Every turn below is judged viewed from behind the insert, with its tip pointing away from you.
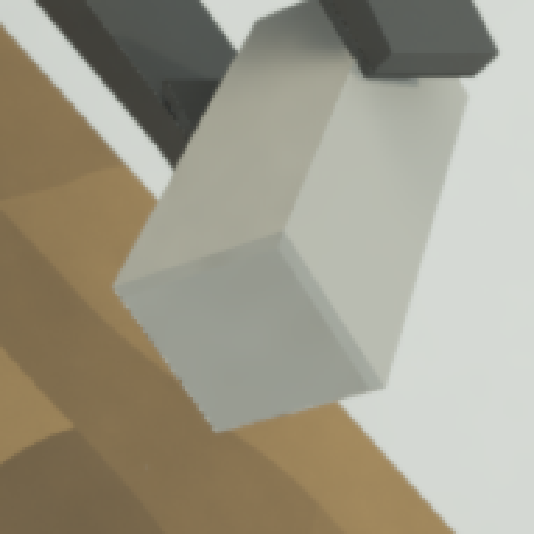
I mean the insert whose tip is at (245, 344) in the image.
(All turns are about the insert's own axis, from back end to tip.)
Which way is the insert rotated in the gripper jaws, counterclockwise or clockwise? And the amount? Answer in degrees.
24° counterclockwise

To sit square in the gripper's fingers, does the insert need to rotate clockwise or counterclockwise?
clockwise

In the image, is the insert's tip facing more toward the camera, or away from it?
toward
